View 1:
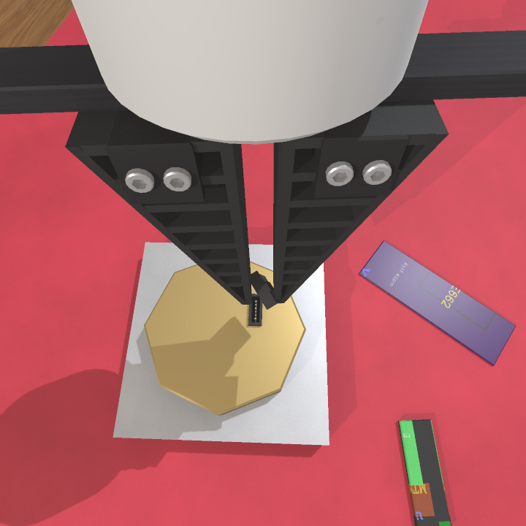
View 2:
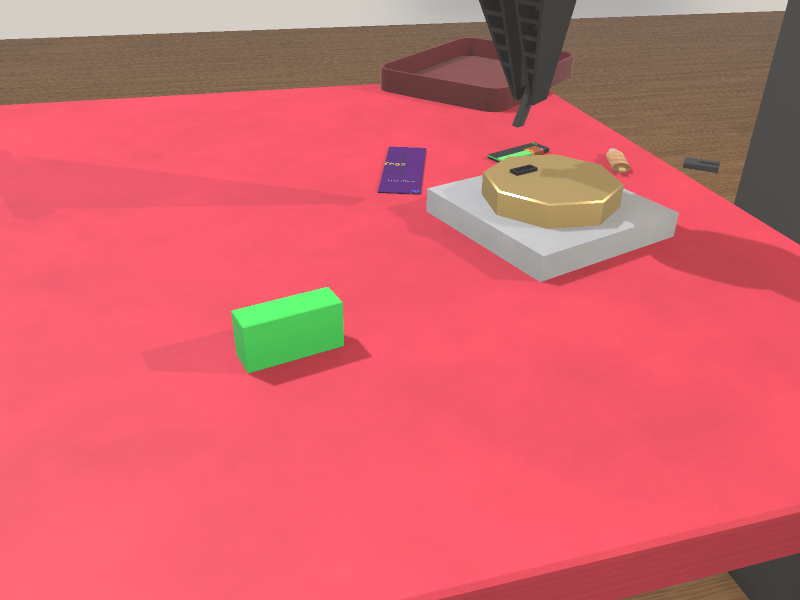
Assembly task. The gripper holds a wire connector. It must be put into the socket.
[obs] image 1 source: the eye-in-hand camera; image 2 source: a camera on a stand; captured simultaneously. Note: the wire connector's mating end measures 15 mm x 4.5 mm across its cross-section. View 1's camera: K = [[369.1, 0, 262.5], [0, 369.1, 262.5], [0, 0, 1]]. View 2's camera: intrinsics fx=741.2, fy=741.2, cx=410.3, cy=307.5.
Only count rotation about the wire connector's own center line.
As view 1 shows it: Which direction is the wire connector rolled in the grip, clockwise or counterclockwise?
counterclockwise
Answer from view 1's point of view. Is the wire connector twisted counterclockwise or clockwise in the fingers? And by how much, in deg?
counterclockwise, 29 deg
